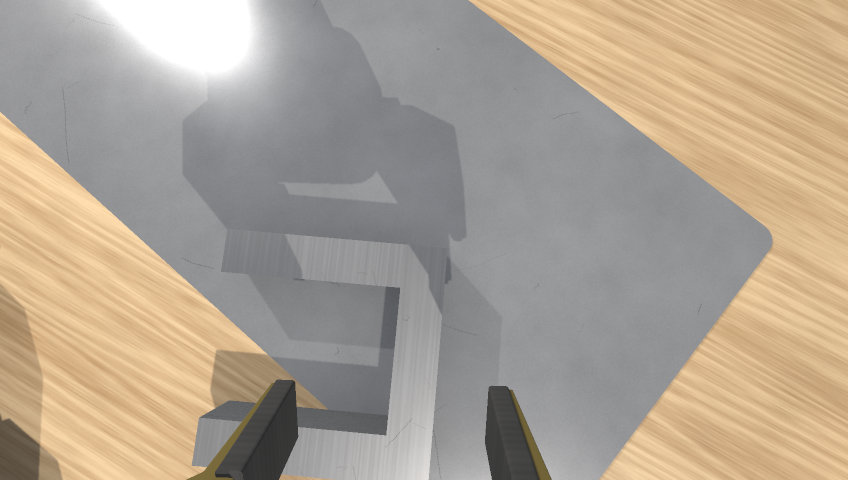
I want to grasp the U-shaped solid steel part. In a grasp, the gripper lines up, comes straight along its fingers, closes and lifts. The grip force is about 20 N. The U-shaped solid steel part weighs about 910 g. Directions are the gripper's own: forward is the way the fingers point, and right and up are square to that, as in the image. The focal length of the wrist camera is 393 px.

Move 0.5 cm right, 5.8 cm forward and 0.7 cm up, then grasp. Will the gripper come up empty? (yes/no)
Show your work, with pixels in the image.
Open fingertips: (348, 315) and (480, 319)
Their height above the table: 0.9 cm
Way in: clear.
The fingers overlap it by 2.0 cm from their tips.
Width at the pads: 1.9 cm
Once gripped, the pads press on it head-on.
Weight: about 910 g
Center of mass: (351, 350)
The pads can hold that.
Answer: no

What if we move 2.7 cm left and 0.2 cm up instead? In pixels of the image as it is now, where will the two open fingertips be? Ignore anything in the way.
(213, 402) and (402, 407)

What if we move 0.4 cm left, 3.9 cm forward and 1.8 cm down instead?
(320, 387) and (462, 391)

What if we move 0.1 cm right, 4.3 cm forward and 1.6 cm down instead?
(333, 377) and (472, 381)

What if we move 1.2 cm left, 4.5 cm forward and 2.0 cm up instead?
(301, 298) and (444, 302)

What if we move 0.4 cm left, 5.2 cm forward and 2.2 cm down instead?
(326, 378) and (458, 381)

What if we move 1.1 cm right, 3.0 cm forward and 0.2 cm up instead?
(348, 356) and (503, 360)

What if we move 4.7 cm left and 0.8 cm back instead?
(136, 421) and (336, 427)
